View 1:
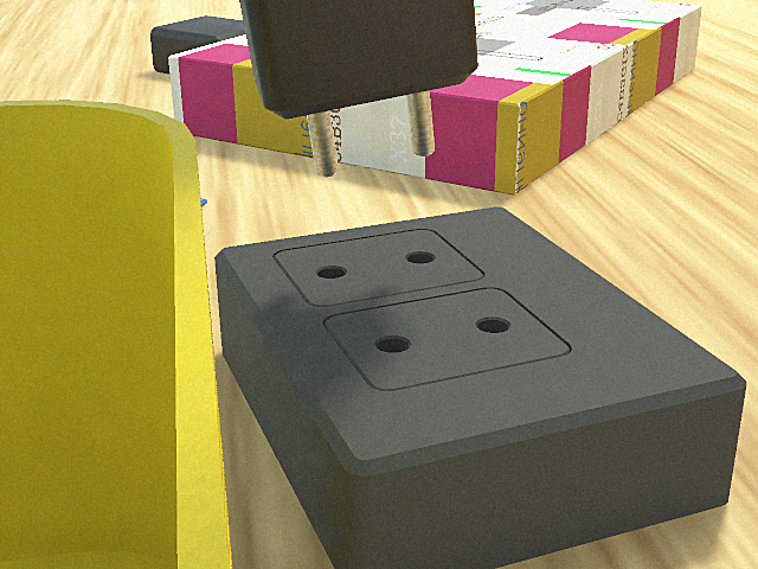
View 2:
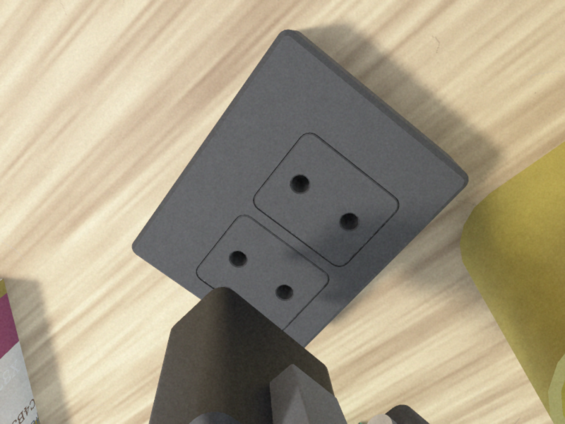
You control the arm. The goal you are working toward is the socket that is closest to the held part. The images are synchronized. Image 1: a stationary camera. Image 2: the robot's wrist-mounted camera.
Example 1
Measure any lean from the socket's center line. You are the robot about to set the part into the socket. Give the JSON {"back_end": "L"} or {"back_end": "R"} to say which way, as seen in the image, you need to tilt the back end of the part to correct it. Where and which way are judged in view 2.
{"back_end": "L"}
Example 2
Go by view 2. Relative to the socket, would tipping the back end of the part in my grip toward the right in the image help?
No
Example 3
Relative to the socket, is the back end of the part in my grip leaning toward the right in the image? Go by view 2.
Yes
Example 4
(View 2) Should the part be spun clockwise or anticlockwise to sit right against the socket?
anticlockwise
